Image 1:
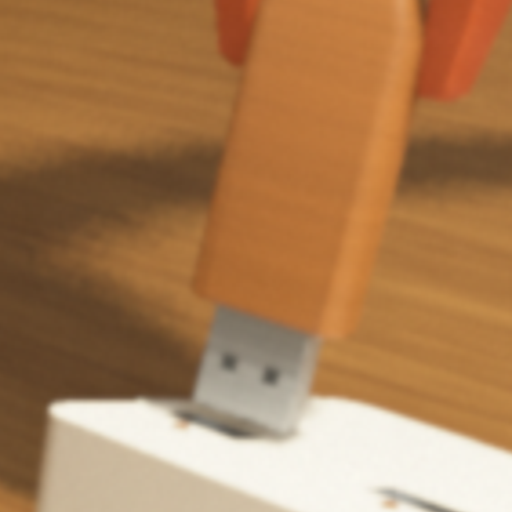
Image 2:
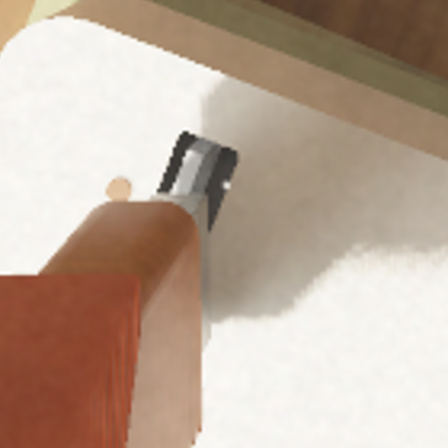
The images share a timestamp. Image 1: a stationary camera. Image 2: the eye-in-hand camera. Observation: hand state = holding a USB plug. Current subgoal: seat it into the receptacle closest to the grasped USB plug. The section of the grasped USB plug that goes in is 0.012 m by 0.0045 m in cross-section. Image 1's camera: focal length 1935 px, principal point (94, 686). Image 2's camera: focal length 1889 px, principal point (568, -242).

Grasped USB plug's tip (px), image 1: (245, 415)
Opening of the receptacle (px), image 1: (213, 426)
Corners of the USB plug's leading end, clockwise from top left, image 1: (192, 401), (208, 396), (299, 428), (284, 434)
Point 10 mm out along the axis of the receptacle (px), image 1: (228, 341)
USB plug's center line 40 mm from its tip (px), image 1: (335, 60)
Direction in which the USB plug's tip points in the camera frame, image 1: [-0.21, 0.90, 0.39]
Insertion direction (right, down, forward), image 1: [-0.15, 0.93, 0.33]
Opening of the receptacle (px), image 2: (182, 214)
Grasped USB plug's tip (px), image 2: (181, 266)
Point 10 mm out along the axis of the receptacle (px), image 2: (155, 247)
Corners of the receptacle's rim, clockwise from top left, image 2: (180, 128), (241, 152), (183, 300), (123, 277)
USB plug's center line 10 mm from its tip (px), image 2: (150, 314)
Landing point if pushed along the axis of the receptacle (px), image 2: (187, 259)
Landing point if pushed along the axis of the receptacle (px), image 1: (242, 433)
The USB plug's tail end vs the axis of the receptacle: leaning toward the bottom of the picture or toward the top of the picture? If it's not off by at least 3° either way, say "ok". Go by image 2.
Down
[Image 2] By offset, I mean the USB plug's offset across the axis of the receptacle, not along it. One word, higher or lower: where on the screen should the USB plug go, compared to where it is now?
higher
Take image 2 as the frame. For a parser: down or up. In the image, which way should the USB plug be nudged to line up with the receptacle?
up
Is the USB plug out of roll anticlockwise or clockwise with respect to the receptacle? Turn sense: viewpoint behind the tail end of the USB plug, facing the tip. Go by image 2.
Anticlockwise
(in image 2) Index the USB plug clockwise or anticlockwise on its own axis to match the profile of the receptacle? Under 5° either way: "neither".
Clockwise
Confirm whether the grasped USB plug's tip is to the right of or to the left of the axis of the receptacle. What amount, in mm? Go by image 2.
Right, 0.4 mm
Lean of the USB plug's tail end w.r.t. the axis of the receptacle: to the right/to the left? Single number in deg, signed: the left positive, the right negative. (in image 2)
1
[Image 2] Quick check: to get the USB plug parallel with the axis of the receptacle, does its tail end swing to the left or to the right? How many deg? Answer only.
Right, 1°
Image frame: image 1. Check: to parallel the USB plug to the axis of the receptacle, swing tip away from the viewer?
No
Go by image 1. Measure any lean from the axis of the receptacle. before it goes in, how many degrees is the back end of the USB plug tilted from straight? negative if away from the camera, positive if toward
+3°
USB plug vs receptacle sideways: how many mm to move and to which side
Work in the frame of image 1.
3.4 mm, left
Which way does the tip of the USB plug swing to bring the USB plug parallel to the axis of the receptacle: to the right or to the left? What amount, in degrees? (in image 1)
Right, 4°
